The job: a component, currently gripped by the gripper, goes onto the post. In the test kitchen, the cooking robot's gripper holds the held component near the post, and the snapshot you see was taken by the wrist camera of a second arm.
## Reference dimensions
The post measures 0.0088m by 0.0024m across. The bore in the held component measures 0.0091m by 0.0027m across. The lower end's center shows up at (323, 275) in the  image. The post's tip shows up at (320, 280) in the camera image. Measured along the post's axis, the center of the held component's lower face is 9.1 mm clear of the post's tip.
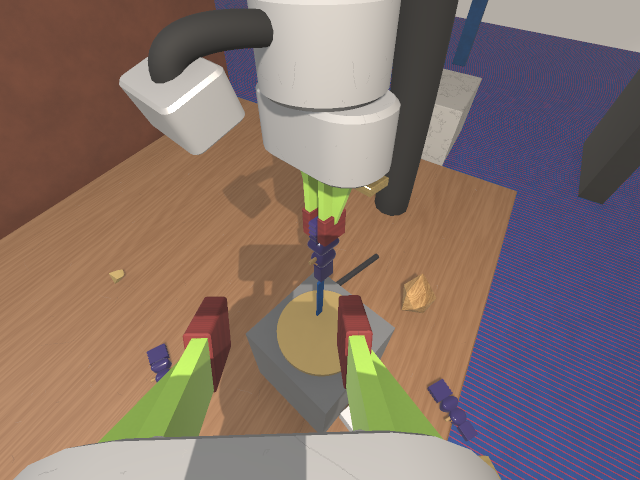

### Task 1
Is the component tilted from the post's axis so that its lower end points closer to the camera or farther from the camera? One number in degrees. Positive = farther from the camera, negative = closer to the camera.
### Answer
-7
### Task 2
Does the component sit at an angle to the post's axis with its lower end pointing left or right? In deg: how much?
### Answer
2 degrees right
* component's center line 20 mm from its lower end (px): (323, 259)
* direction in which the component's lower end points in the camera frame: [0.01, 0.72, 0.70]
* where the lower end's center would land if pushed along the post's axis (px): (323, 280)
